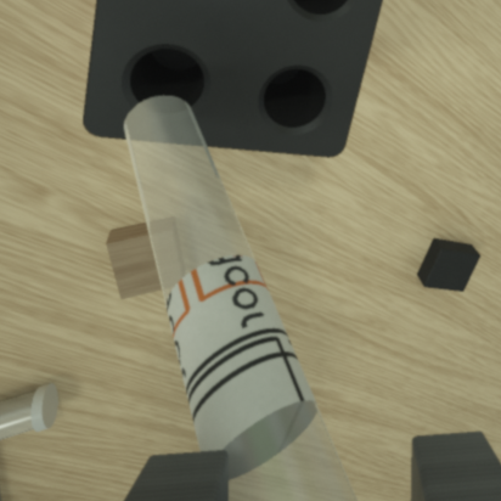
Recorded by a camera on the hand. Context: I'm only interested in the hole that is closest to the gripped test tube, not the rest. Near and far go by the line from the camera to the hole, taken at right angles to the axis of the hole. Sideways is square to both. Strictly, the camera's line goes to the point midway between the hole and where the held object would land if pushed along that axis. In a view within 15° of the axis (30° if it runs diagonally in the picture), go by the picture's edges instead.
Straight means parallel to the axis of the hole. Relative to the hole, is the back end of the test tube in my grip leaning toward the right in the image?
Yes

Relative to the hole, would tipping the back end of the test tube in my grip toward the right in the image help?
No

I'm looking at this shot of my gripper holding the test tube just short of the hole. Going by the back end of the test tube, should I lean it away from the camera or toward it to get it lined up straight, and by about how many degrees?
Toward the camera, 11.0°

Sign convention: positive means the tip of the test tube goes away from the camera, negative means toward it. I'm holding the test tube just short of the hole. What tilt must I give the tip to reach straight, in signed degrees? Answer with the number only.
11.0

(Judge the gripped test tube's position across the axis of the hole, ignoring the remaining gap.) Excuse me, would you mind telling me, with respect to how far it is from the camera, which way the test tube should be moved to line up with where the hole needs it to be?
Nearer the camera

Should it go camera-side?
Yes.
